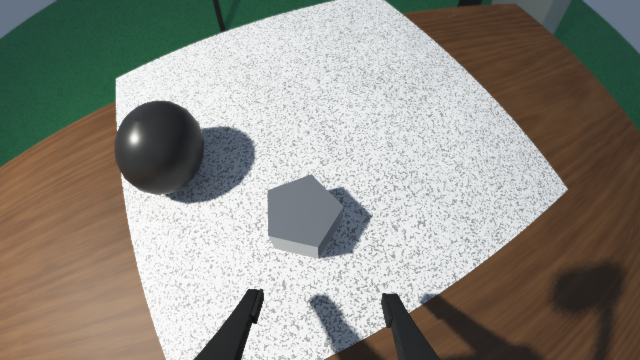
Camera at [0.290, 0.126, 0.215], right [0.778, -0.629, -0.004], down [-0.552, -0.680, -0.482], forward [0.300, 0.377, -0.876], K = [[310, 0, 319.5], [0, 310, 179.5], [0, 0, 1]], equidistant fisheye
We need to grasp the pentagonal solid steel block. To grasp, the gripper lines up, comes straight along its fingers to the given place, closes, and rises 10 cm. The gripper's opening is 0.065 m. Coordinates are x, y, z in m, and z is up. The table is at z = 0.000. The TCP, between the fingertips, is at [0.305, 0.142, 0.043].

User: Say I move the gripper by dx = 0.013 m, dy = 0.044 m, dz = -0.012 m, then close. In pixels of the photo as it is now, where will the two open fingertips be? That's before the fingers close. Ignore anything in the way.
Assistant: [244, 230] and [345, 234]

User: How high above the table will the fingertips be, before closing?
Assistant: 0.031 m

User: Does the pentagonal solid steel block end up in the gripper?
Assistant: No

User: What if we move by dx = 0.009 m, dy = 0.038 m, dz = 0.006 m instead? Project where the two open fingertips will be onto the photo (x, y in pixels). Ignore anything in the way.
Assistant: [237, 231] and [350, 236]

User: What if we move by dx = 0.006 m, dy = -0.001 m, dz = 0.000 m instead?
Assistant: [273, 288] and [390, 291]

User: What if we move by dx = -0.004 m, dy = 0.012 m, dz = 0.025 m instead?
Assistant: [235, 272] and [369, 278]
